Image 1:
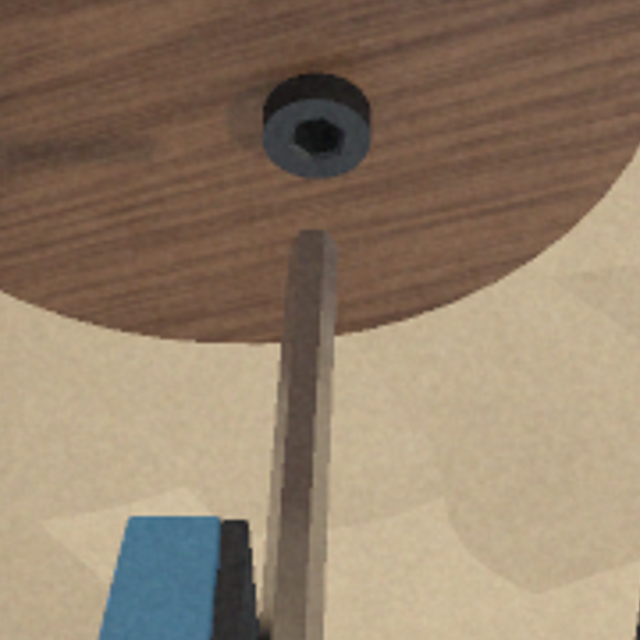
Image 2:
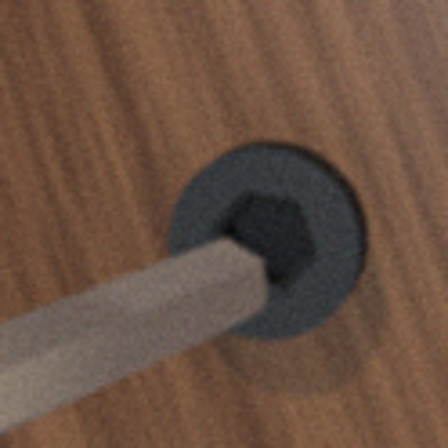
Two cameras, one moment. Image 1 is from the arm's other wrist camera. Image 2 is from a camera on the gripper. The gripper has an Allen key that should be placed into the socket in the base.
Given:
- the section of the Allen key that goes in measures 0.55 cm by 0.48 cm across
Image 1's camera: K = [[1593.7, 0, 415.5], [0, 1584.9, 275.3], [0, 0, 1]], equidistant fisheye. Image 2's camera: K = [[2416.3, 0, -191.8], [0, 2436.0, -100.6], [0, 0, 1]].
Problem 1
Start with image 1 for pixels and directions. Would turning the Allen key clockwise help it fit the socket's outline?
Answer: No.
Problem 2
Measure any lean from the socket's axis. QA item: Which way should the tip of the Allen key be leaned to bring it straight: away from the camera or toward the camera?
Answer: The tip should be leaned 12° toward the camera.
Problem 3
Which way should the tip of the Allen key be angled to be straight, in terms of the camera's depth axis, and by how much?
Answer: Toward the camera, 12°
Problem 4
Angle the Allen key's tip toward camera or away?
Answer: toward
